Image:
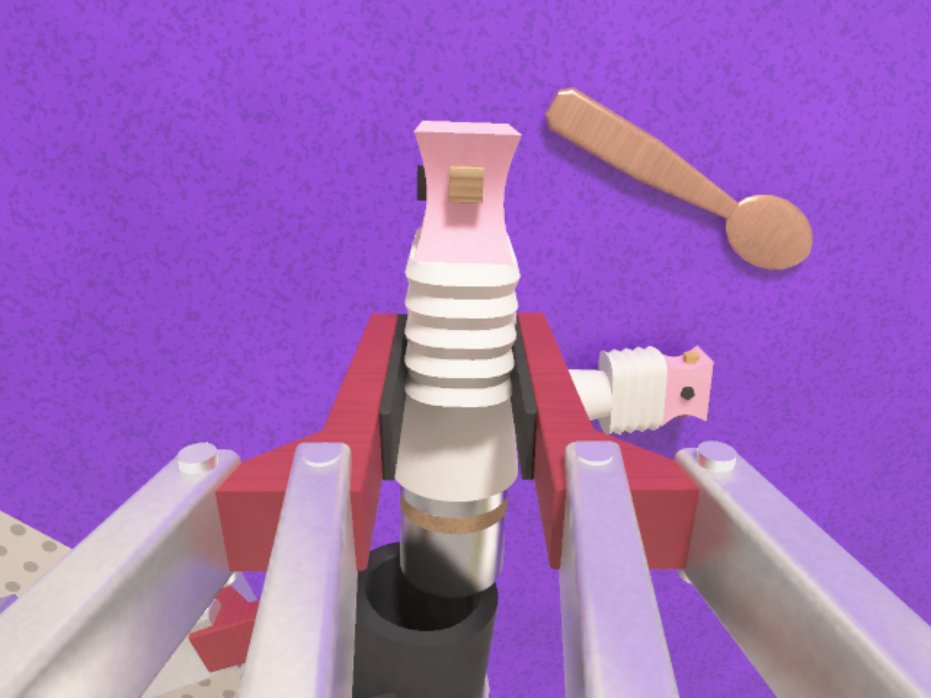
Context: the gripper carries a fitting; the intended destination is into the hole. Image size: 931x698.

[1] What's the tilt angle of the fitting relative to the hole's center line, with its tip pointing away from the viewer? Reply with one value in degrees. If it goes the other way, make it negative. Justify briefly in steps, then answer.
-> If it were straight, the fitting would be seen about 52° from end-on
It's seen about 52° from end-on
Its back end leans 52 - 52 = 0°
Final answer: 0
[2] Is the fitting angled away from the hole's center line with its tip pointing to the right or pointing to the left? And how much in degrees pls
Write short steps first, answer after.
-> Tip at [451, 564]
50 mm back along its center line: [459, 343]
If it were straight, that would be at [481, 345]
The difference has a component of 22.2 px to the left
At about 5.37 px/mm, that's 22.2 / 5.37 = 4.1 mm
Its back end leans asin(4.1 / 50) = 5° that way, so its tip points to the right
Final answer: 5 degrees right
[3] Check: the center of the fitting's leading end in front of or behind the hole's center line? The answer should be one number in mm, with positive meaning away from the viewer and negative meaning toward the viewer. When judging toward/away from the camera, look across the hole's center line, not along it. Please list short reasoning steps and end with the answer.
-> Tip at [451, 564], hole at [422, 587]
Gap along the axis ≈ 2.6 mm
Pushed straight in, it lands at [450, 574]
Its miss has a component of 17.1 px away from the viewer
Scale that way ≈ 3.2 px/mm
Offset = 17.1 / 3.2 = 5.3 mm
Final answer: 5.3
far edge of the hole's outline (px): [428, 552]
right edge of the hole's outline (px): [478, 594]
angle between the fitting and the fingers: 94 degrees
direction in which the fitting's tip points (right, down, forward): [-0.04, 0.93, 0.36]
